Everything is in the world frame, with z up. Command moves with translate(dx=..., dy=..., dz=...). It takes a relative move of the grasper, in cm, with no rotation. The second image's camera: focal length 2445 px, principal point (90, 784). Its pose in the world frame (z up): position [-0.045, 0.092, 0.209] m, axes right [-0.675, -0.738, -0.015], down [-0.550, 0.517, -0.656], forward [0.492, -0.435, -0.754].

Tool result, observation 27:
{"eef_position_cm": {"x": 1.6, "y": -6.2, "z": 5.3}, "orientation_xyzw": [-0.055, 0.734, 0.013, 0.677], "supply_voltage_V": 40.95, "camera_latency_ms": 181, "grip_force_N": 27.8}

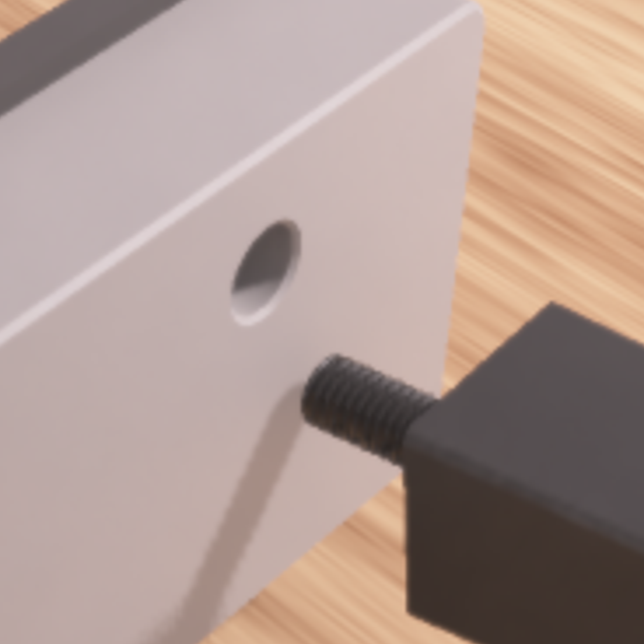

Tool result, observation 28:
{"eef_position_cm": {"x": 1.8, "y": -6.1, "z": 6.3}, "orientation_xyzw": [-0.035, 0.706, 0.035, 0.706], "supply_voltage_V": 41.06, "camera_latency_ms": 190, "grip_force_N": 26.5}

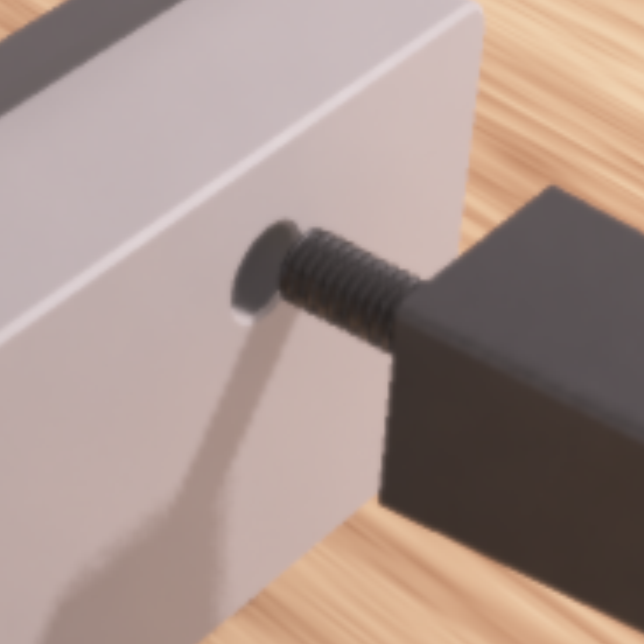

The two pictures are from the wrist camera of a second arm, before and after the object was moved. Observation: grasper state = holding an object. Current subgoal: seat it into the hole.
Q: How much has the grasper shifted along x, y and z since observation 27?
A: {"x": 0.2, "y": 0.1, "z": 1.0}
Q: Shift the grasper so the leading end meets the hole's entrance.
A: translate(dx=0.0, dy=0.5, dz=0.2)
